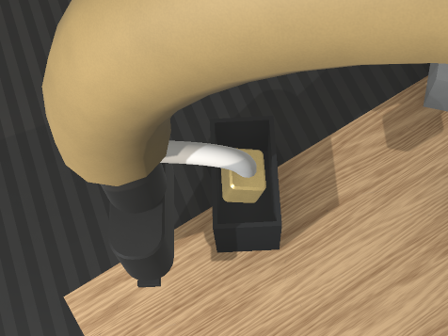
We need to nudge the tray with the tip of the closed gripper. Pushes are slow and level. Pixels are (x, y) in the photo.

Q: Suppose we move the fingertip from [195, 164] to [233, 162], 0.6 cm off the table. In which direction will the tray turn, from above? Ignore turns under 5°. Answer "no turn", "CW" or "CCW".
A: CW
